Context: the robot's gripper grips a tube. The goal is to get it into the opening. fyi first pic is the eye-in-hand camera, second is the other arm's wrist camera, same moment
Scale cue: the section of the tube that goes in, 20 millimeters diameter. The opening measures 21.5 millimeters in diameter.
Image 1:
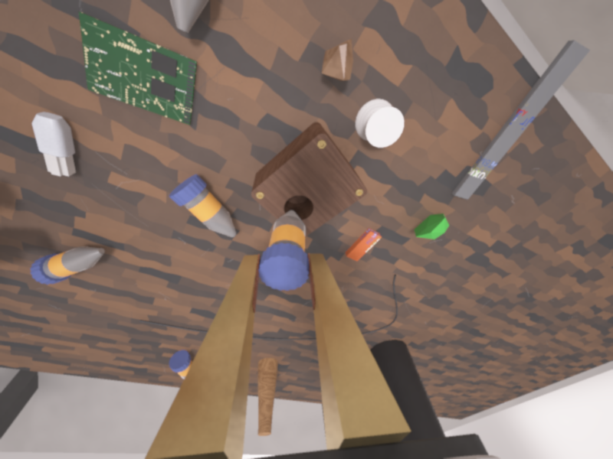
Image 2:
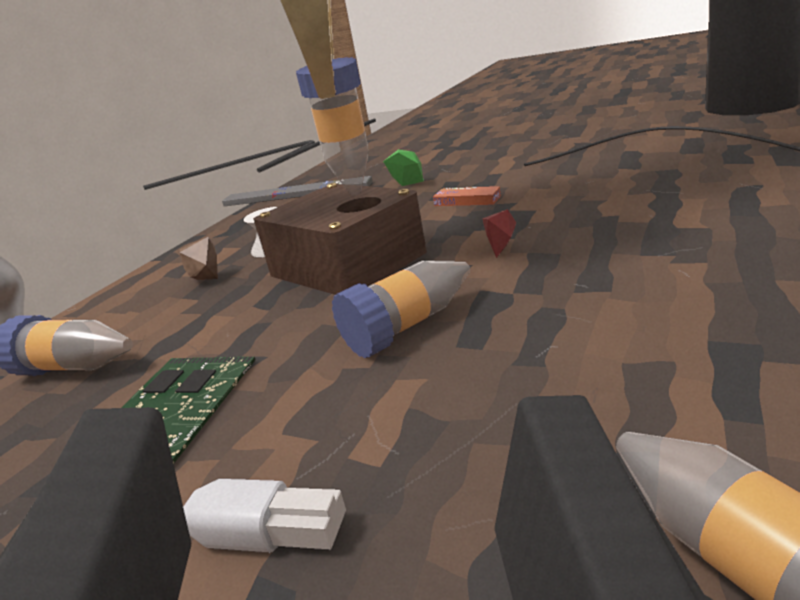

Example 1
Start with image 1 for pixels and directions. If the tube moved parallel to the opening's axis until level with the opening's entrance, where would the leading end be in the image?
(291, 208)
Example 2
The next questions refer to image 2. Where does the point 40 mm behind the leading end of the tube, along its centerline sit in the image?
(335, 104)
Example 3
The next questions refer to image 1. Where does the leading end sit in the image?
(291, 213)
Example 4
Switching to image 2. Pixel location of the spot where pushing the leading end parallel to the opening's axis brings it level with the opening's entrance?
(358, 208)
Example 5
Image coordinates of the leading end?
(355, 193)
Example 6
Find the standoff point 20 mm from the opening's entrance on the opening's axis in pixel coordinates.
(349, 162)
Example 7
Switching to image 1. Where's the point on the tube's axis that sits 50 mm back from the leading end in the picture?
(284, 265)
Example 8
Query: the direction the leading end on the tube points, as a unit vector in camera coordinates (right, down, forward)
[0.01, -0.58, 0.82]
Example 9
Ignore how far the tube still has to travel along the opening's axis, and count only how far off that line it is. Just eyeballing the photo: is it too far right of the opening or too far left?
It's too far left.
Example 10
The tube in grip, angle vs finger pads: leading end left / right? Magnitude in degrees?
right, 6 deg
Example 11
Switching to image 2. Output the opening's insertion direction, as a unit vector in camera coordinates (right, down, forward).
[0.18, 0.88, 0.44]
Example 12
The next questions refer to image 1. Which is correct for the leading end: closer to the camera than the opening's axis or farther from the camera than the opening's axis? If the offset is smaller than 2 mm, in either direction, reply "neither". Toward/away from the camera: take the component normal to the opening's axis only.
neither
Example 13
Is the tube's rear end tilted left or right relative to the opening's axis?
left
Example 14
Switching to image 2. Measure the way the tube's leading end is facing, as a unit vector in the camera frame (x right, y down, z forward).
[0.17, 0.83, 0.53]
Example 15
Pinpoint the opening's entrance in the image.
(358, 204)
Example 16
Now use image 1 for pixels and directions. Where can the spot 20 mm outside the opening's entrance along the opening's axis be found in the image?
(300, 224)
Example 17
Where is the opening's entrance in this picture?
(298, 208)
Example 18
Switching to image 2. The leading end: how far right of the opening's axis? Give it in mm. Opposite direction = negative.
-0.4
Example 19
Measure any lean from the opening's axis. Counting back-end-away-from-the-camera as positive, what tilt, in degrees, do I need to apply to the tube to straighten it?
6 degrees
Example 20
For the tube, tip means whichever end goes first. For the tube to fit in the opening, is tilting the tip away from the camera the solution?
No
